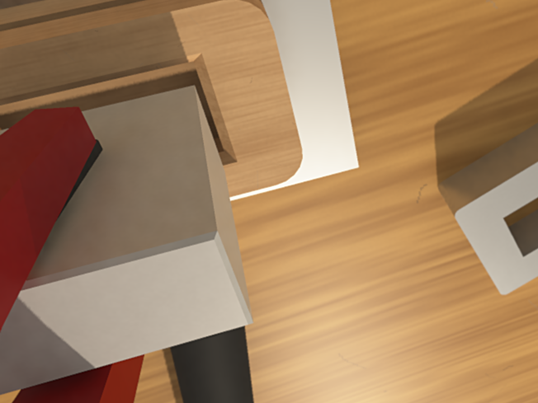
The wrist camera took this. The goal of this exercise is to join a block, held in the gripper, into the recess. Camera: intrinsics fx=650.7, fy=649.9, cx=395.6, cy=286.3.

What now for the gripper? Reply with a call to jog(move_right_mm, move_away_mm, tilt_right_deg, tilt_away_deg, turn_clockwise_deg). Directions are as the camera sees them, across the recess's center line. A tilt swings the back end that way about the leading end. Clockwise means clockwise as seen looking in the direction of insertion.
jog(0.0, 0.0, 0, 0, 0)
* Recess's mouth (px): (109, 138)
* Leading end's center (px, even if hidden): (108, 153)
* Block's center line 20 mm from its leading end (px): (106, 216)
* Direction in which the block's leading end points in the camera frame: [-0.28, -0.66, 0.69]
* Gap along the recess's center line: 5.5 mm
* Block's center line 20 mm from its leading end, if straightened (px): (106, 216)
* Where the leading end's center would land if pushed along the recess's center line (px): (109, 138)
